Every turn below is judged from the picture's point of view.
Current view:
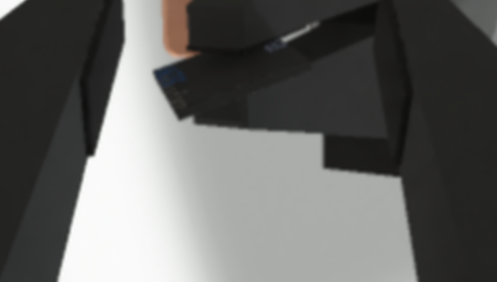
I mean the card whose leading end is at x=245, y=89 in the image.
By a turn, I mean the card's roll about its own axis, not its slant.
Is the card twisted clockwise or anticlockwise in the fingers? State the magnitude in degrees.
16 degrees anticlockwise
